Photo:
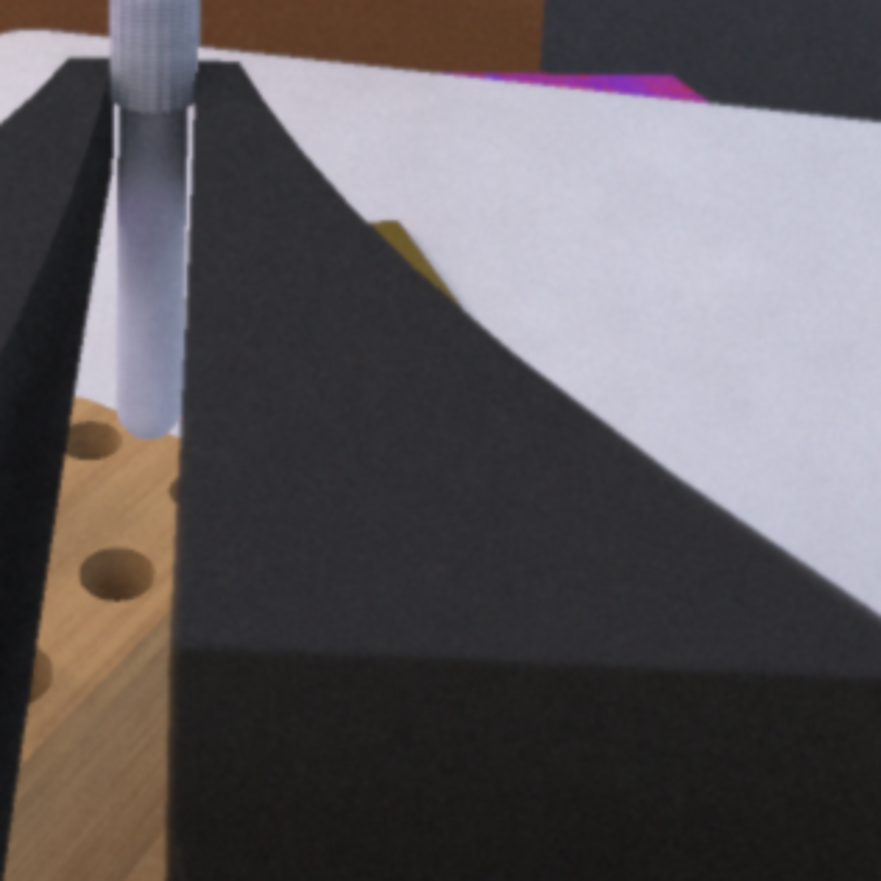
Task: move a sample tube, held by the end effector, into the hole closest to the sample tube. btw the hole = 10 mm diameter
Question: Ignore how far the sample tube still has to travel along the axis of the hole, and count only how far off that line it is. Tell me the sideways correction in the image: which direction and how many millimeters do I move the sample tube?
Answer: Left, 3.7 mm

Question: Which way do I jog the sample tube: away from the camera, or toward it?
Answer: away
